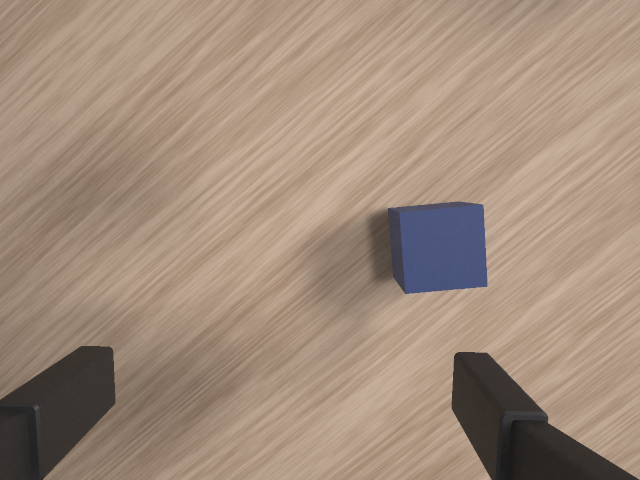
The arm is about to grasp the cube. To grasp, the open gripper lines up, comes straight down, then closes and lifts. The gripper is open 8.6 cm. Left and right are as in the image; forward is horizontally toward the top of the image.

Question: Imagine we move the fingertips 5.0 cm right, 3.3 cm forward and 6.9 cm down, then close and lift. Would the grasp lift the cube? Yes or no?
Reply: Yes

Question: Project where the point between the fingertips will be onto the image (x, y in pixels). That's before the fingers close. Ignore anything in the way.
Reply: (423, 225)

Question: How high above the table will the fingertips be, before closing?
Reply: 0.3 cm

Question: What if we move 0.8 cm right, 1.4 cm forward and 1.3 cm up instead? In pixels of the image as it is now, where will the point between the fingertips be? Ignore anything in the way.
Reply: (313, 342)

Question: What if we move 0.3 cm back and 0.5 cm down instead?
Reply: (284, 383)

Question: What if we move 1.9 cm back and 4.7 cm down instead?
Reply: (295, 373)
